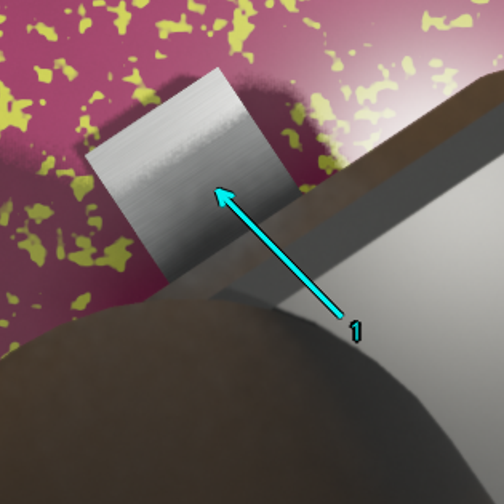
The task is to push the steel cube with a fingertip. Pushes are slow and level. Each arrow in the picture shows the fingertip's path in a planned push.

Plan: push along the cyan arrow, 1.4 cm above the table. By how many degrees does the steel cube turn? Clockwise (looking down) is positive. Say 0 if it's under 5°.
0
